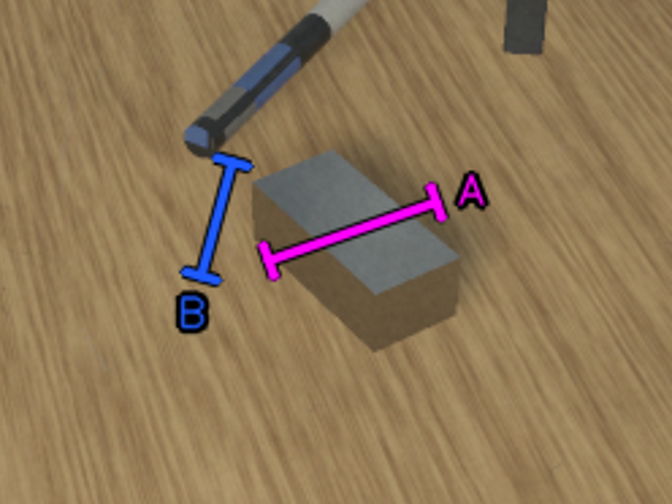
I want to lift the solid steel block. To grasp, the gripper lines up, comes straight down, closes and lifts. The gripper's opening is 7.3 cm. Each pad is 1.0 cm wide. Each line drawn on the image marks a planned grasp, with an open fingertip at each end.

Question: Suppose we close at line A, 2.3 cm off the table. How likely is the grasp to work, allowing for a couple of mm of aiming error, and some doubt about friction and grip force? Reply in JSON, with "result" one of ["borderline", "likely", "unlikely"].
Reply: {"result": "likely"}
